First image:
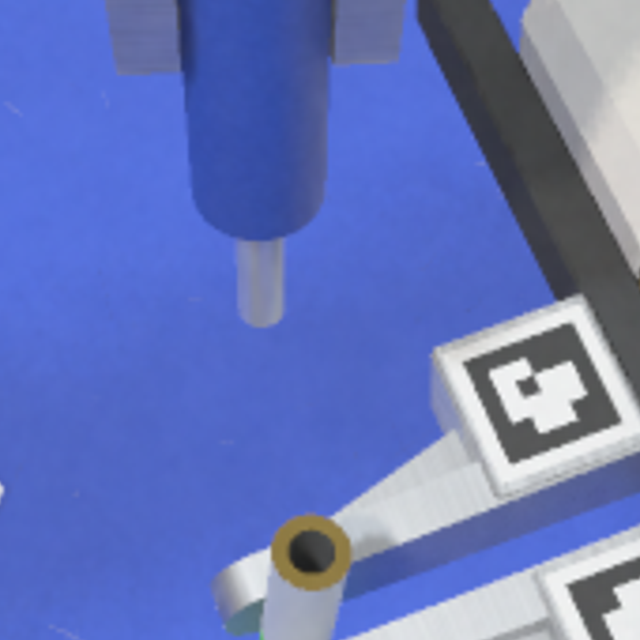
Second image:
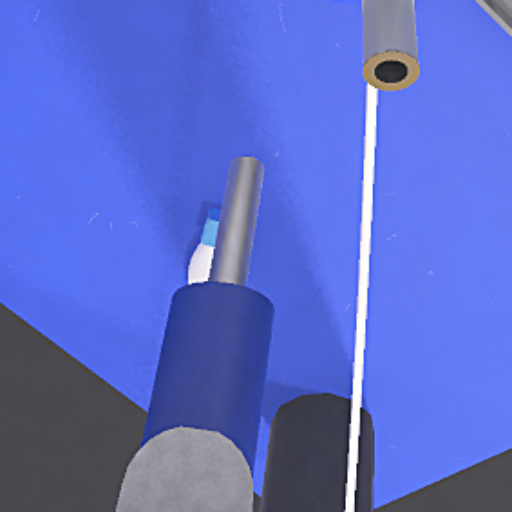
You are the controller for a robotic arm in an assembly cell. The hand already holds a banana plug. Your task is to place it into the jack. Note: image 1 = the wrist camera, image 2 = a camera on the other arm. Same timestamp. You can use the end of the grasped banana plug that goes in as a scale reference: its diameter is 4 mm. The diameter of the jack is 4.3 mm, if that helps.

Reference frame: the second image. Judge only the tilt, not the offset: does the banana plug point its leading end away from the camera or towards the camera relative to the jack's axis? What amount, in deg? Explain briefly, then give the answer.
Leading end at [247, 162]
20 mm back along its center line: [220, 324]
If it were straight, that would be at [234, 320]
The difference has a component of 4.2 px away from the camera
At about 4.82 px/mm, that's 4.2 / 4.82 = 0.9 mm
Its back end leans asin(0.9 / 20) = 3° that way, so its leading end points towards the camera
=> 3 degrees towards
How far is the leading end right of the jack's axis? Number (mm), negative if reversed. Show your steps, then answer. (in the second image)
Leading end at [247, 162], jack at [391, 71]
Gap along the axis ≈ 14.3 mm
Pushed straight in, it lands at [255, 71]
Its miss has a component of 135.3 px left
Scale that way ≈ 8.03 px/mm
Offset = 135.3 / 8.03 = 16.8 mm
=> -16.8
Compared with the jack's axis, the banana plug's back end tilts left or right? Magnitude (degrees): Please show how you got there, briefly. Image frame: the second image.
Leading end at [247, 162]
20 mm back along its center line: [220, 324]
If it were straight, that would be at [234, 320]
The difference has a component of 14.3 px left
At about 10.05 px/mm, that's 14.3 / 10.05 = 1.4 mm
Its back end leans asin(1.4 / 20) = 4° that way, so its leading end points right
=> 4 degrees left
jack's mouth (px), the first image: [311, 552]
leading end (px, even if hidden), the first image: [261, 311]
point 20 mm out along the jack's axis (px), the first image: [329, 455]
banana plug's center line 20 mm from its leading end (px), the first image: [258, 170]
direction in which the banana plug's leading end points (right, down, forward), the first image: [0.02, 0.54, 0.84]
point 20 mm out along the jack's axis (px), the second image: [397, 202]
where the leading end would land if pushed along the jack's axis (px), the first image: [254, 387]
